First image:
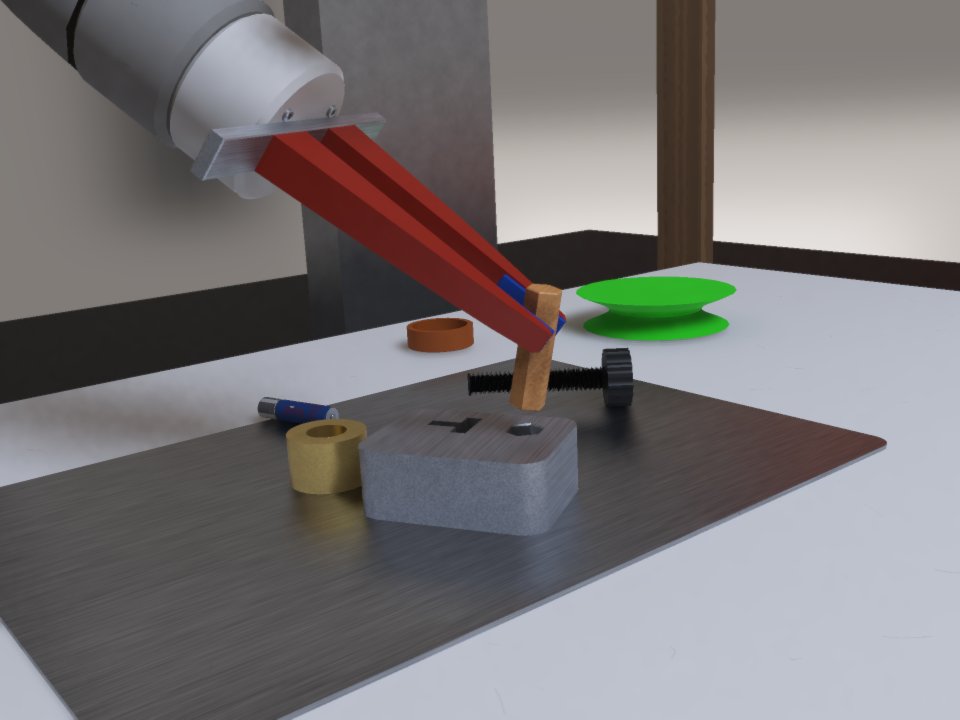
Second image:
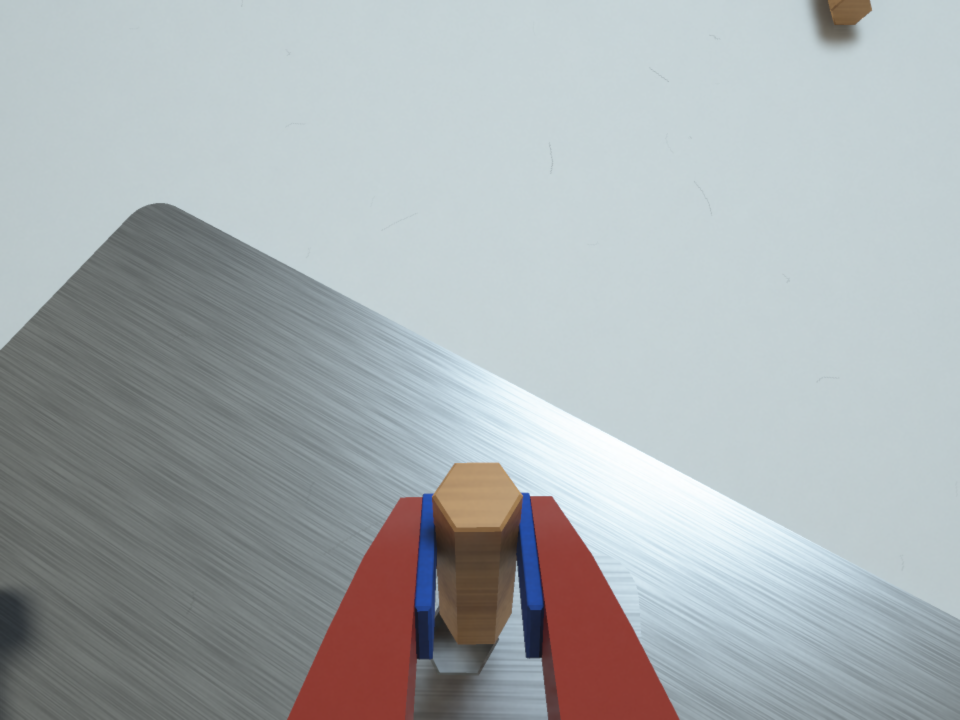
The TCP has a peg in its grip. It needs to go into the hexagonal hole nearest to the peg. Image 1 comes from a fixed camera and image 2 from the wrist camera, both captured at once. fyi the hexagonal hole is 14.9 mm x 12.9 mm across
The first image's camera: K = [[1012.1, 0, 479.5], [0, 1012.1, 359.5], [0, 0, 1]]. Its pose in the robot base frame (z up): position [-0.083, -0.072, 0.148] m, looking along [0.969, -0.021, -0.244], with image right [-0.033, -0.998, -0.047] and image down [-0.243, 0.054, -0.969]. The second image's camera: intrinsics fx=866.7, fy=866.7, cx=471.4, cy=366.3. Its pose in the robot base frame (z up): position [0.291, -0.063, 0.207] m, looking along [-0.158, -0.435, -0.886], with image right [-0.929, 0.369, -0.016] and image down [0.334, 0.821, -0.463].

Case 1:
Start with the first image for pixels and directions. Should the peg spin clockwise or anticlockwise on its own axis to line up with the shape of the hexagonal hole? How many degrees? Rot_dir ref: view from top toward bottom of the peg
clockwise, 2 degrees

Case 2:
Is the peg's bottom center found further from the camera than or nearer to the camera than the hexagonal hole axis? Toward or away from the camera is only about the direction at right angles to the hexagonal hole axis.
nearer

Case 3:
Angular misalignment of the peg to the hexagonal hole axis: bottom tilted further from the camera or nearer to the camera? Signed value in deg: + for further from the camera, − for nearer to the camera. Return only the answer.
+4

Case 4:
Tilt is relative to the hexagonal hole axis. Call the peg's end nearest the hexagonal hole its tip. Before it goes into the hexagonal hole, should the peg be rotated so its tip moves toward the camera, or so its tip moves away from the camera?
It should be rotated so its tip moves toward the camera.

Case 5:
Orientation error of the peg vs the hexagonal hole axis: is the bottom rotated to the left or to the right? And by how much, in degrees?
left, 10 degrees
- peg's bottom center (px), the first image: (526, 405)
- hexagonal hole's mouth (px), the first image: (524, 429)
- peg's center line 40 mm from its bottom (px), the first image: (542, 302)
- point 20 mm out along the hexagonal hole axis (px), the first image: (522, 378)
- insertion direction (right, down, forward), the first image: [0.05, 0.97, 0.24]
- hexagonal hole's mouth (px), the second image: (459, 638)
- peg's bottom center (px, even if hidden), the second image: (475, 614)
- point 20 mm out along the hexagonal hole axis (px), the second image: (456, 618)
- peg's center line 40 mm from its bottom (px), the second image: (477, 512)
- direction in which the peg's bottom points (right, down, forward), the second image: [0.00, 0.62, 0.78]
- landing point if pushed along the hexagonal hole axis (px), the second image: (476, 625)
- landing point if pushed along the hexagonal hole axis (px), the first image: (527, 432)
